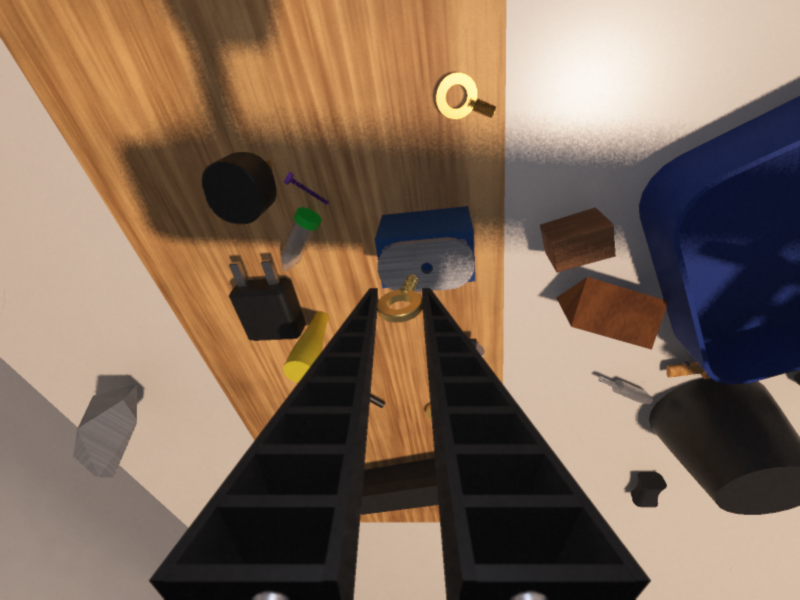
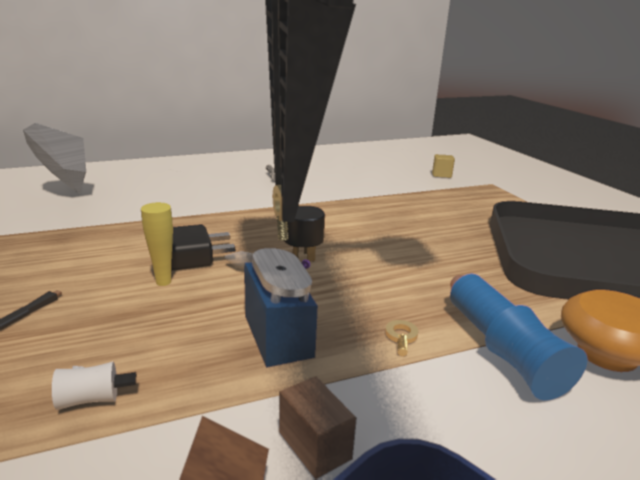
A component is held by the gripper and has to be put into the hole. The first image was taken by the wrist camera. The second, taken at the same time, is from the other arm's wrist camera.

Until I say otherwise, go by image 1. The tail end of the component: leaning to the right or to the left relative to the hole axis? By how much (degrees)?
11° left
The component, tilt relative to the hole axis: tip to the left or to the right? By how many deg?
11° right
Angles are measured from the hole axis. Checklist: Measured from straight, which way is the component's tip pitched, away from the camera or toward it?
The tip is pitched 11° toward the camera.
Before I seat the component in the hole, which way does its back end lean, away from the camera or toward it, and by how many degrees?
Away from the camera, by 11 degrees.
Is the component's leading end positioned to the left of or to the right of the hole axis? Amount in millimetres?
6 mm left
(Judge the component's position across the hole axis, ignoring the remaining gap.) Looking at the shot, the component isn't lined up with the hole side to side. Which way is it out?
Left
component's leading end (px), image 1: (412,279)
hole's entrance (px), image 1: (426,268)
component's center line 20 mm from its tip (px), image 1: (400,304)
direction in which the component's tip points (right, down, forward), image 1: [0.29, -0.58, 0.76]
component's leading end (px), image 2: (283,239)
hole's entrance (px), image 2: (281,268)
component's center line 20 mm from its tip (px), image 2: (280,203)
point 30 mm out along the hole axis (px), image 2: (288,218)
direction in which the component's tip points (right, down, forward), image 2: [0.05, 0.97, 0.23]
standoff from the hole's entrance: 15 mm
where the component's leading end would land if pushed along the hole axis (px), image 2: (279,262)
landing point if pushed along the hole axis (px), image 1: (414,267)
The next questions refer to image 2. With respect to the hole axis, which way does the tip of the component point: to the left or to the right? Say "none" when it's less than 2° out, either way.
right
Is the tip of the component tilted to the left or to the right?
The tip is tilted to the right.
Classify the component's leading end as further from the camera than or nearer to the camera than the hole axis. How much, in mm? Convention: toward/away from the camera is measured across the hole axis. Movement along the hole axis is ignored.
6 mm further
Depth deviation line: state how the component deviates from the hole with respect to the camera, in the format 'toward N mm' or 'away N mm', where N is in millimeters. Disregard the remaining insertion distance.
away 6 mm
